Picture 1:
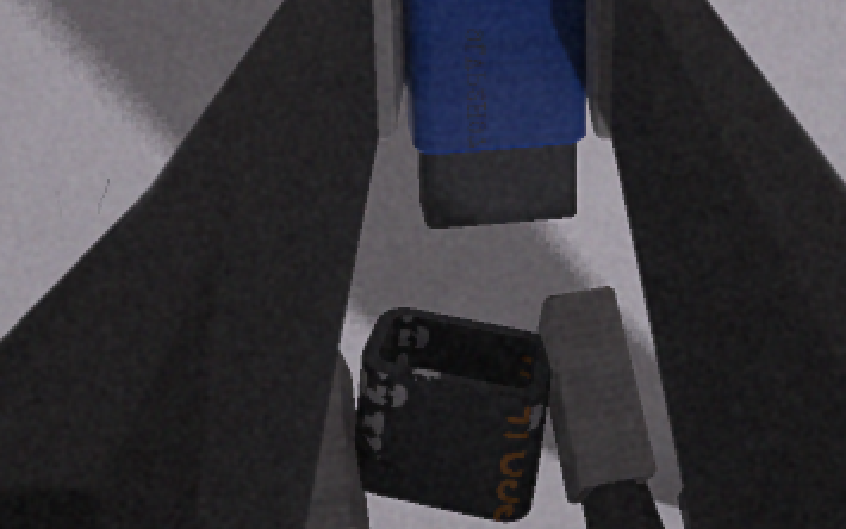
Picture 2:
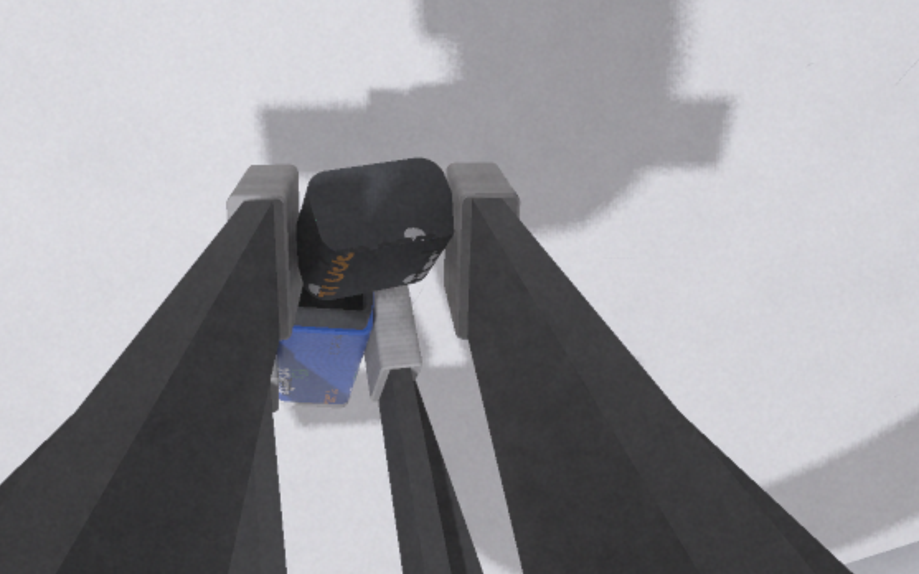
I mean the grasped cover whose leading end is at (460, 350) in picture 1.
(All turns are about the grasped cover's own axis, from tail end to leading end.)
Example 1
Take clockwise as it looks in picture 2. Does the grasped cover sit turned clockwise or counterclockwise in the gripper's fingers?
Counterclockwise
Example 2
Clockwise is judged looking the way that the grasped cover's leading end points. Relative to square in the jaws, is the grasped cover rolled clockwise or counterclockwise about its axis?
Counterclockwise
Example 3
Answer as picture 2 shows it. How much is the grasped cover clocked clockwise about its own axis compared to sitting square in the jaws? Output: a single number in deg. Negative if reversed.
-17
